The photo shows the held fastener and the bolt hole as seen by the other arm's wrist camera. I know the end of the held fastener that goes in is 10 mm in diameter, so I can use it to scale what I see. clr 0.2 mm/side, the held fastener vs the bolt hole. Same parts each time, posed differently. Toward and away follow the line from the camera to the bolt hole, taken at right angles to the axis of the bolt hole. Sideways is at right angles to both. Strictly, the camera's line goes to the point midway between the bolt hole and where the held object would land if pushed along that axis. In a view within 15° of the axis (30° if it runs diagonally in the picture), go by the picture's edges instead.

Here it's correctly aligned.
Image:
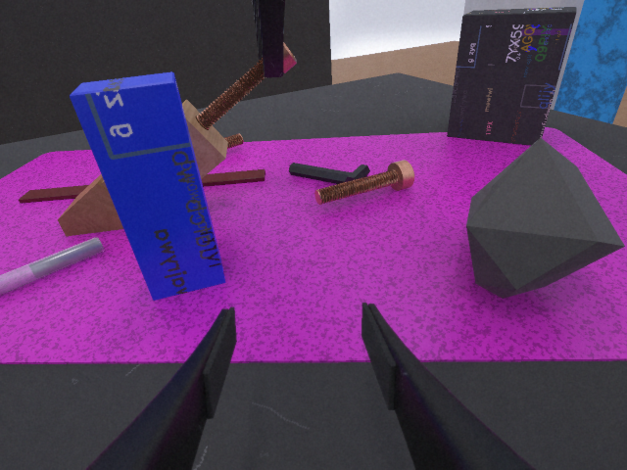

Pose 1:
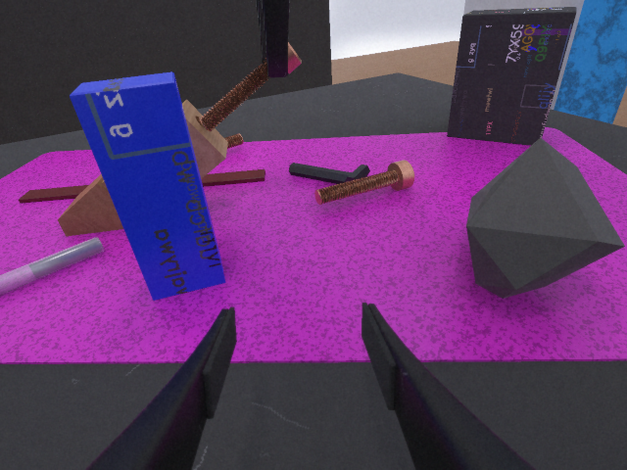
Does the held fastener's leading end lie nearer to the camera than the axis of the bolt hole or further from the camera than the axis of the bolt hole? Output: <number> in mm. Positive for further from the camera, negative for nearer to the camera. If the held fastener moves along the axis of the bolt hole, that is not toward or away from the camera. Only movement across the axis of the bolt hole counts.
-5.2
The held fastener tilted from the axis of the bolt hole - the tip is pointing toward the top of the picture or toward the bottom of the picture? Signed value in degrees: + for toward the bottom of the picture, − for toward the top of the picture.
0
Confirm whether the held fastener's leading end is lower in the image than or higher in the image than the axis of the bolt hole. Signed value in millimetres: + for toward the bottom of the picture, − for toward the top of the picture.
1.9
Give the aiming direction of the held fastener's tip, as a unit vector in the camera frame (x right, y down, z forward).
[-0.78, 0.58, 0.22]
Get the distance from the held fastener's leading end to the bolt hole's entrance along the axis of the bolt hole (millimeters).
2.0 mm

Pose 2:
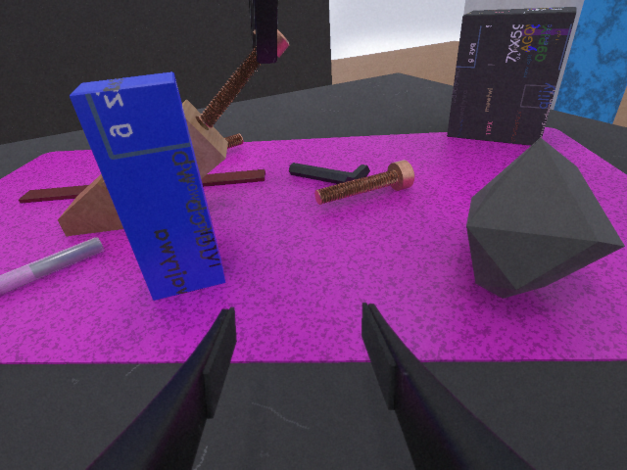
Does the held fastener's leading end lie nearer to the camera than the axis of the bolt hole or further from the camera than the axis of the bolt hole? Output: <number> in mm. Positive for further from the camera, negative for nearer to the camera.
-1.4
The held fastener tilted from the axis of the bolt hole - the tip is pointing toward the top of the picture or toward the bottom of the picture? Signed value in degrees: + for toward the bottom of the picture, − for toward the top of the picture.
9
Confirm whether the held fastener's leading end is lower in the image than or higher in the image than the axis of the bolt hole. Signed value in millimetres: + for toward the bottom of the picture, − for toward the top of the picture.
0.9
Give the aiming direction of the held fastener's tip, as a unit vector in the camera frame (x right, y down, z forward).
[-0.68, 0.70, 0.24]
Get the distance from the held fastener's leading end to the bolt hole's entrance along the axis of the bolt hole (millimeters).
2.0 mm

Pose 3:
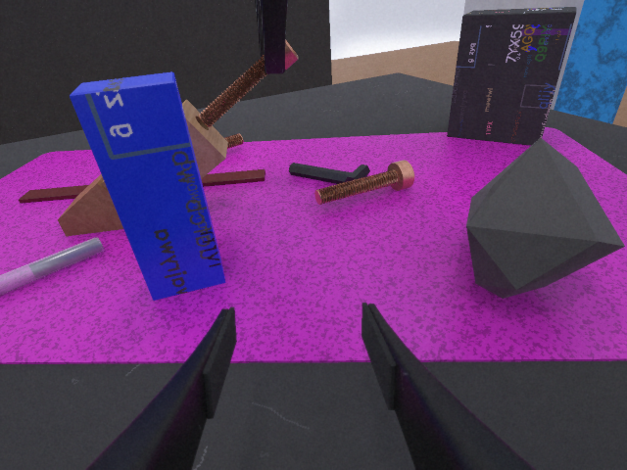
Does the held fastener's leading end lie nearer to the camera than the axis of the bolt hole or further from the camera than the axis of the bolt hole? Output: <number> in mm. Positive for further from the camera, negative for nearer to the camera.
0.0
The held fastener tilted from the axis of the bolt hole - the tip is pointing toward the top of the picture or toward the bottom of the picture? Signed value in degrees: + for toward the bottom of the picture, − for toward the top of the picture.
1
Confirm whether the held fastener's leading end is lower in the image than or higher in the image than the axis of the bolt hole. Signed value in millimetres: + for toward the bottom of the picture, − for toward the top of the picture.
0.0
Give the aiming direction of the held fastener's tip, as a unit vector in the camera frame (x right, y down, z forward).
[-0.78, 0.58, 0.25]
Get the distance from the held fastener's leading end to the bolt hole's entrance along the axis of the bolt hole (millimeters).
1.9 mm

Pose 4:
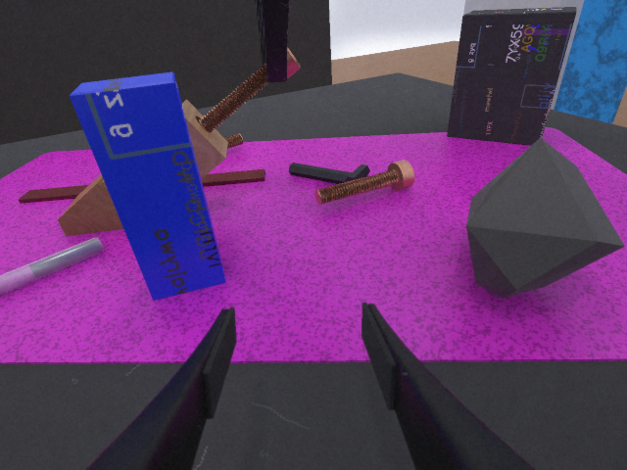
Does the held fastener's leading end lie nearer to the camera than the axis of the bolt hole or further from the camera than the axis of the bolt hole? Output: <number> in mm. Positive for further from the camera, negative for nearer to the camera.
-1.9
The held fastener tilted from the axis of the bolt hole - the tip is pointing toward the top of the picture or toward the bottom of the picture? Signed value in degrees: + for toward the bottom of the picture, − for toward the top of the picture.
-1
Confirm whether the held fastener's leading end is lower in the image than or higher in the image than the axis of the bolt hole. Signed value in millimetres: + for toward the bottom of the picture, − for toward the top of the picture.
2.4
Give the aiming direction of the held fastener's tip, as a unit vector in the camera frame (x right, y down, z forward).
[-0.80, 0.56, 0.22]
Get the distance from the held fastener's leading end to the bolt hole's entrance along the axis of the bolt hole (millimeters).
0.2 mm

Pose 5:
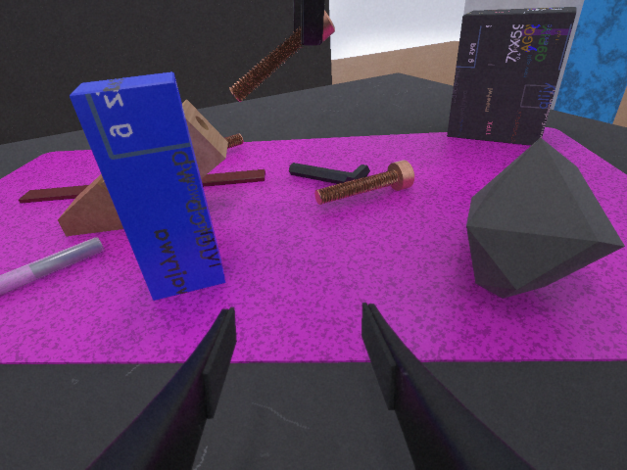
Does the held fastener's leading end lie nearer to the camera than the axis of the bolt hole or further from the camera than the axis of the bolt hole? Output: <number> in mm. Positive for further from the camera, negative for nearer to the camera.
-1.3
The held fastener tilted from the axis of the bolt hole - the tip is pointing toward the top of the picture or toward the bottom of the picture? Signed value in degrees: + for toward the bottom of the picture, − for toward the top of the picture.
0
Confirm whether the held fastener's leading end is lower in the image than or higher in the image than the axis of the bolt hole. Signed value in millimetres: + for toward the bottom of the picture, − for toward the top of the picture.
0.6
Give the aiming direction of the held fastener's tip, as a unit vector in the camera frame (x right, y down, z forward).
[-0.79, 0.57, 0.24]
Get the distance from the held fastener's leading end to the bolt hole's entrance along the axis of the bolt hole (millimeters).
26.4 mm

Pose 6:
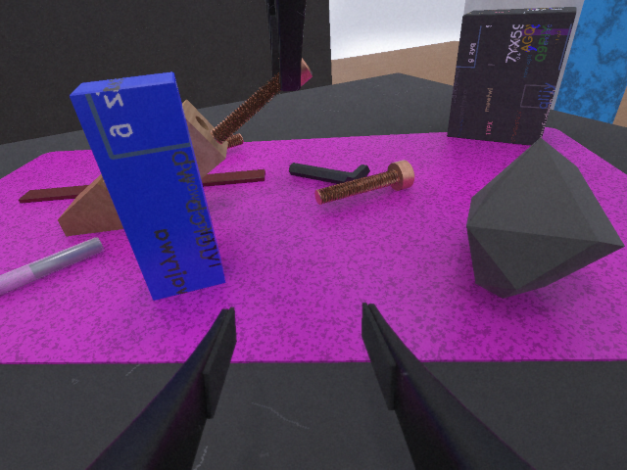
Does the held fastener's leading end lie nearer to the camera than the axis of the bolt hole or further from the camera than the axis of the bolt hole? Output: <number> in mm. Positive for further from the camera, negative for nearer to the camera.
-8.8
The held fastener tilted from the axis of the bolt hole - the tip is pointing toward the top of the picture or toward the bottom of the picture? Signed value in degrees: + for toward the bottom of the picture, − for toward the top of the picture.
0
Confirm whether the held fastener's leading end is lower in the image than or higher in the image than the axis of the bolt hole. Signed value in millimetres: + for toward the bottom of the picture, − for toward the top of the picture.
11.3
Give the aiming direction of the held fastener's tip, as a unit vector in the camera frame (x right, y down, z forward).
[-0.78, 0.60, 0.19]
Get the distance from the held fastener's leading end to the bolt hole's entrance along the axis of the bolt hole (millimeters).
2.8 mm

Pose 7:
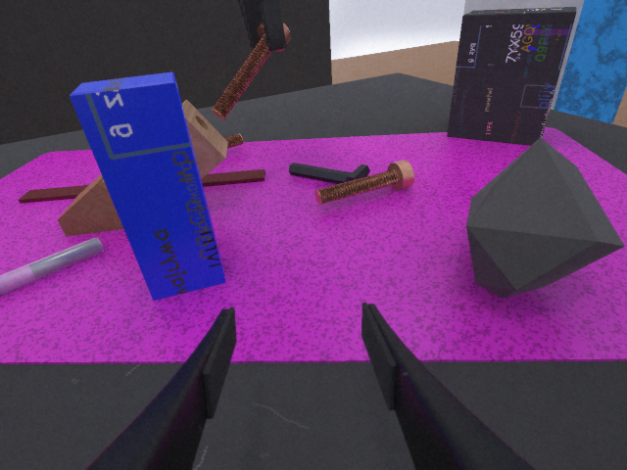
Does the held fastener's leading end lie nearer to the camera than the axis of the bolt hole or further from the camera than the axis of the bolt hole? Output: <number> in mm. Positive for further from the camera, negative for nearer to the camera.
0.9
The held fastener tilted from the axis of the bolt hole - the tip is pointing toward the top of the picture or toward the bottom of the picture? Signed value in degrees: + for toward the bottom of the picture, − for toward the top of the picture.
12
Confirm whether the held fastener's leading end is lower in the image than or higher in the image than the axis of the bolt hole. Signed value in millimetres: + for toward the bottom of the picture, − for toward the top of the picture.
2.4
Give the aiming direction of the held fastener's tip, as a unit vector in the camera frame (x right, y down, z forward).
[-0.54, 0.84, -0.08]
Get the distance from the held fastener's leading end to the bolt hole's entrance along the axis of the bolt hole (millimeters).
10.6 mm
